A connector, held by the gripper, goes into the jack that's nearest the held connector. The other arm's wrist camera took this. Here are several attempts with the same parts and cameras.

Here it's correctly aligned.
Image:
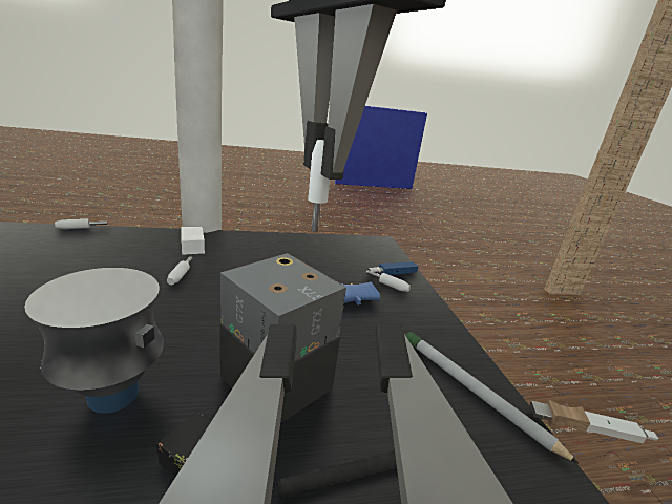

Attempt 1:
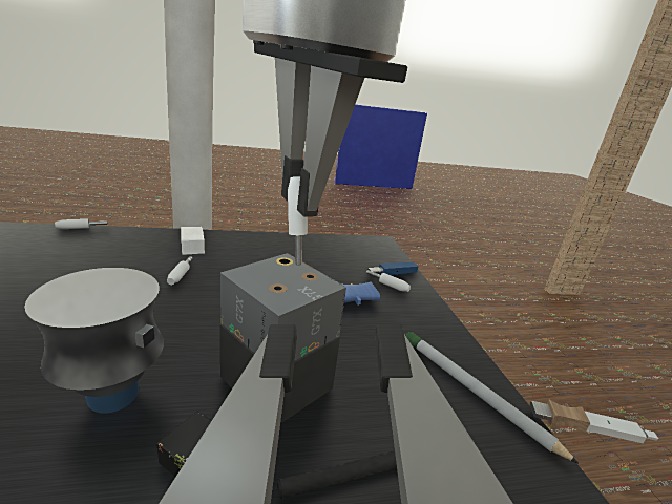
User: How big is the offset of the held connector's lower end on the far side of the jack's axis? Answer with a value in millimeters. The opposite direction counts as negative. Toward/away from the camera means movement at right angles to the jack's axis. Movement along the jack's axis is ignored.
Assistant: -1

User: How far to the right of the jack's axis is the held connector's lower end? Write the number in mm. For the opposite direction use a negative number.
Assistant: -7
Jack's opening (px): (310, 276)
